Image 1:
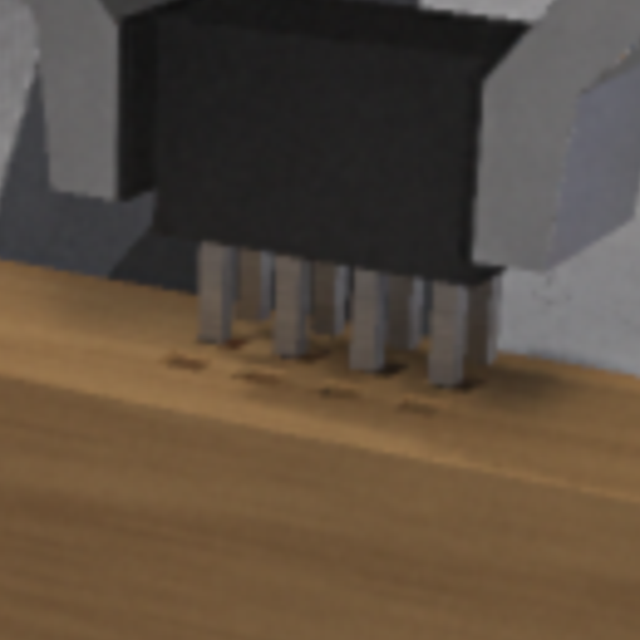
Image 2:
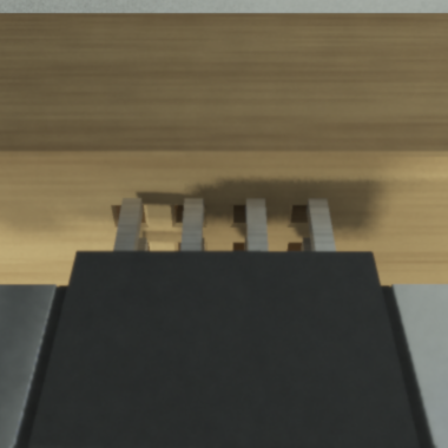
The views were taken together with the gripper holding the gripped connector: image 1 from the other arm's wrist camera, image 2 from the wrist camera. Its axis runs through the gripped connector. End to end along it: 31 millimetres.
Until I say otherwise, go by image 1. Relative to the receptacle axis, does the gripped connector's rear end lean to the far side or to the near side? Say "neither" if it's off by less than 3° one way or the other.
neither

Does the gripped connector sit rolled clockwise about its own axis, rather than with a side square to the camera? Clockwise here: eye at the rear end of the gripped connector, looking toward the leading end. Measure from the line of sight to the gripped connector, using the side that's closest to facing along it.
yes

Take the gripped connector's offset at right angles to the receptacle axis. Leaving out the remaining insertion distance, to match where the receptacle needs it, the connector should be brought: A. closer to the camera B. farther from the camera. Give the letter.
A

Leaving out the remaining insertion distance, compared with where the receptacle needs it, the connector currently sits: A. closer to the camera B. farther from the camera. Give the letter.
B
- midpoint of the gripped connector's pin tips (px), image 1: (347, 349)
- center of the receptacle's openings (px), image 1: (319, 371)
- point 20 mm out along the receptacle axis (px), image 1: (329, 162)
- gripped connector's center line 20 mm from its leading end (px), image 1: (356, 141)
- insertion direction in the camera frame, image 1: [-0.03, 0.92, 0.39]
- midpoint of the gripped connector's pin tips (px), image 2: (224, 224)
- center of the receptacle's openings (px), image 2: (218, 235)
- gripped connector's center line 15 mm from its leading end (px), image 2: (224, 326)
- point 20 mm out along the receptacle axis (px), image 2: (217, 373)
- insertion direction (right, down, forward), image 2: [0.00, -0.66, 0.75]
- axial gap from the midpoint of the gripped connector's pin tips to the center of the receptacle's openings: 1 mm
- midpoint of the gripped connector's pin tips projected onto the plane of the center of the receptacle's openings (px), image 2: (224, 217)
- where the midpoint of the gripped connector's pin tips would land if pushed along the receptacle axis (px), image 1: (346, 362)
